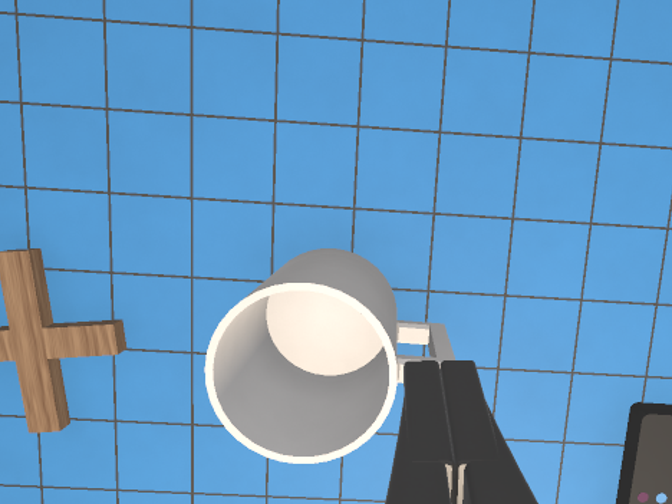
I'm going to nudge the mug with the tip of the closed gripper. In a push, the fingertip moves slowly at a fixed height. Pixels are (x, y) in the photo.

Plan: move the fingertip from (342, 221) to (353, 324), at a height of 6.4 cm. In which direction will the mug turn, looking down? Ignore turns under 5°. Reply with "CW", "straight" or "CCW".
CW
